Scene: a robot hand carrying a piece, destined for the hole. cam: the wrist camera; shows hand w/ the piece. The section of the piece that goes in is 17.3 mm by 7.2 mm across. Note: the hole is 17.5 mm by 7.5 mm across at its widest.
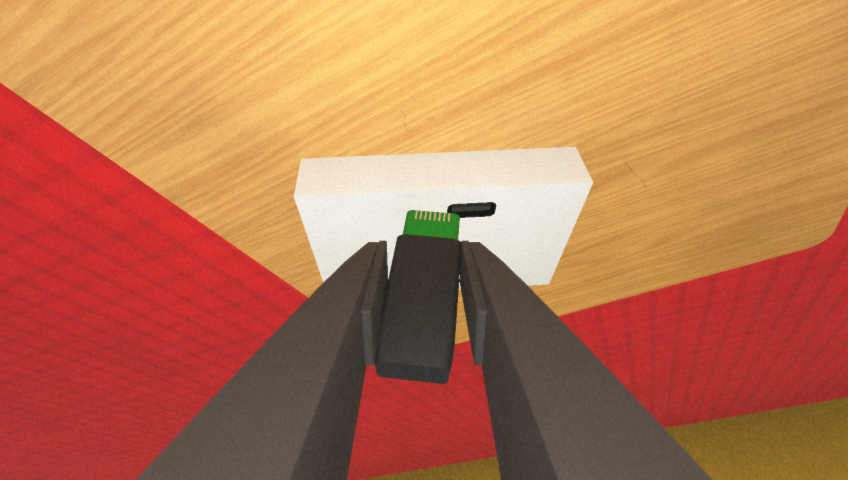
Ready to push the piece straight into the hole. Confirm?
Not yet. Tilt the piece's back end 10° to the right and 3° further from the camera, pivoting on its tip. Move the piece 13.3 mm to the right and 9.7 mm further from the camera. Then guide it straight in.
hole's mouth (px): (471, 210)
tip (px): (433, 218)
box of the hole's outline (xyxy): [447, 202, 496, 218]
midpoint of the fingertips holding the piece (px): (423, 261)
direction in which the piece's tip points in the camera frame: [0.11, -0.76, 0.64]
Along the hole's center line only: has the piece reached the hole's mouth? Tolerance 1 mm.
no
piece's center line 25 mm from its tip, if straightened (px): (440, 283)
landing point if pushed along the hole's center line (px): (430, 197)
